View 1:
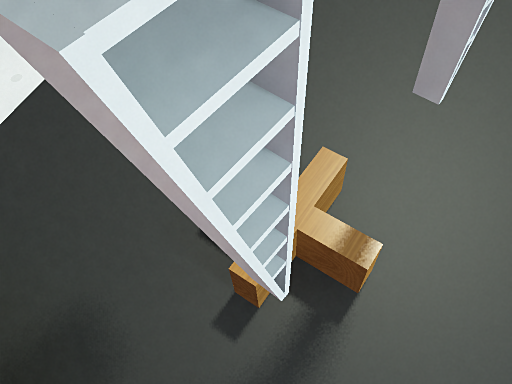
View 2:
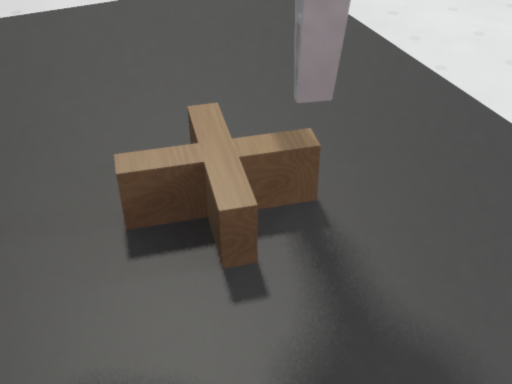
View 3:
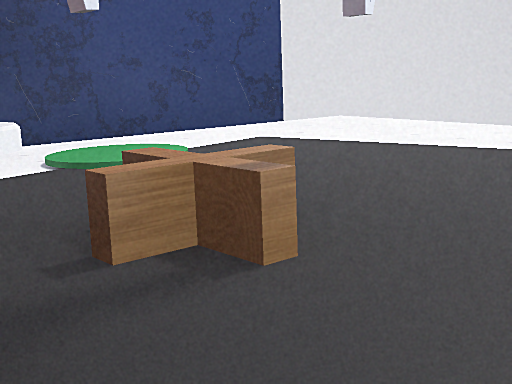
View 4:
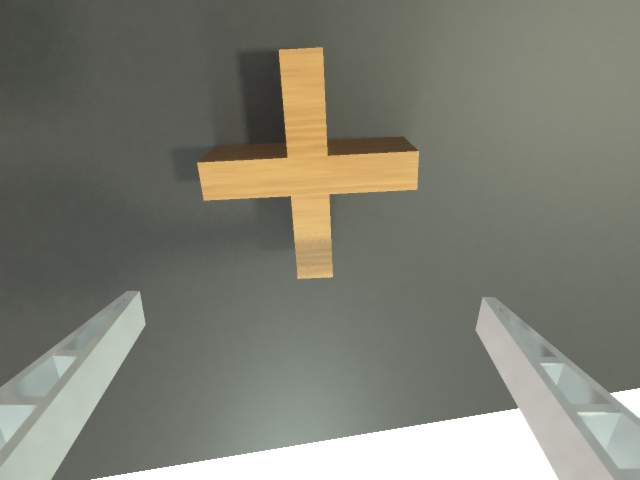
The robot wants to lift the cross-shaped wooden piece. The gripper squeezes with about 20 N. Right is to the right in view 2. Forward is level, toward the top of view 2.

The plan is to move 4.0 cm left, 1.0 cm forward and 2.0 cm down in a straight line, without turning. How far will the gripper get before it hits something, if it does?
All the way
